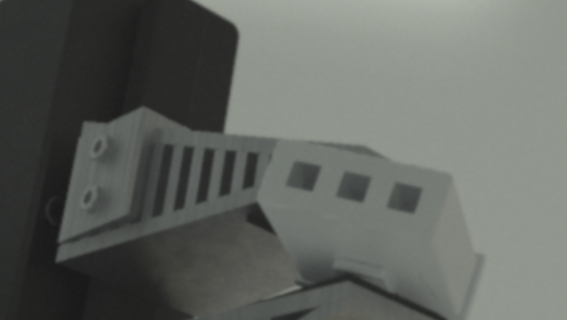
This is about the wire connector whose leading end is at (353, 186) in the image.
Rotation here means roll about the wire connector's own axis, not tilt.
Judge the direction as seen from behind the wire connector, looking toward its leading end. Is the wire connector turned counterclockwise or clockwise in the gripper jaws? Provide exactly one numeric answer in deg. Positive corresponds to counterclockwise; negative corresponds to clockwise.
12

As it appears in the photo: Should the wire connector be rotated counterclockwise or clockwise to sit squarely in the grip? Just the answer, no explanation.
Counterclockwise
